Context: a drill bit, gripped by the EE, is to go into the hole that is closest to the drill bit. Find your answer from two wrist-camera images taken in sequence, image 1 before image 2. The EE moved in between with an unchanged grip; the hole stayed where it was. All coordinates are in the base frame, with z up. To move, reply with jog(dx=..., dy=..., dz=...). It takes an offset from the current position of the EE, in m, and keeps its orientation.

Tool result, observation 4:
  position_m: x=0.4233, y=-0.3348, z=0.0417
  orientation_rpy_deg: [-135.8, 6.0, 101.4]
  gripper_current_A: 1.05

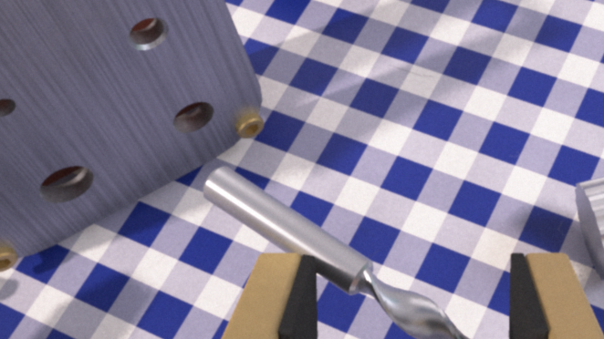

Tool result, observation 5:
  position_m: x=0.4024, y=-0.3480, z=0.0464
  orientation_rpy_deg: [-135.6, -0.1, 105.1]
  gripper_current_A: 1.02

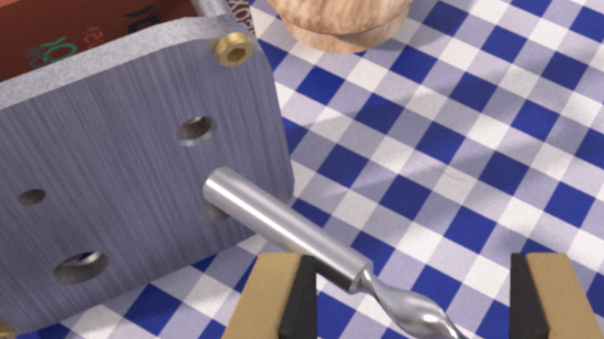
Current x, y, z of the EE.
x=0.4024, y=-0.3480, z=0.0464
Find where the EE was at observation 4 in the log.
x=0.4233, y=-0.3348, z=0.0417
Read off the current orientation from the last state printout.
[-135.6, -0.1, 105.1]
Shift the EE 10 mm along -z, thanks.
jog(dx=0.0000, dy=0.0000, dz=-0.0100)
